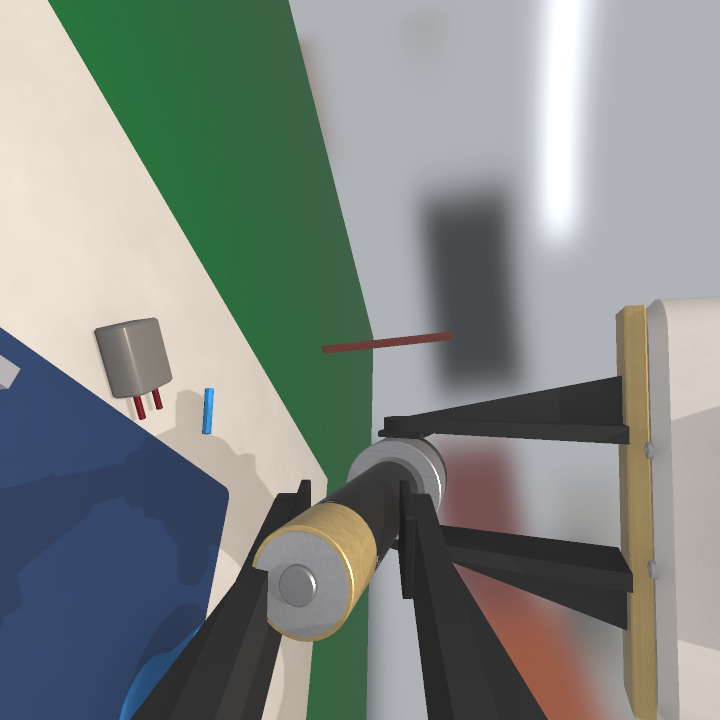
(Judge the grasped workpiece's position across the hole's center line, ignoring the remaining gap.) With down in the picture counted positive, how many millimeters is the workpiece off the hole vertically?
-2.1 mm

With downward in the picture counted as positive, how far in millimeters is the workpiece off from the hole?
-2.1 mm

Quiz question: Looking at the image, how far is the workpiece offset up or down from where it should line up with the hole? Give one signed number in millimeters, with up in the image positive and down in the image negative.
+2.1 mm

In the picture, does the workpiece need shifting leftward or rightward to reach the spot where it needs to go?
It needs shifting leftward.

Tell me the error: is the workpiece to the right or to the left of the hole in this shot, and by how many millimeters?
To the right, 1.2 millimeters
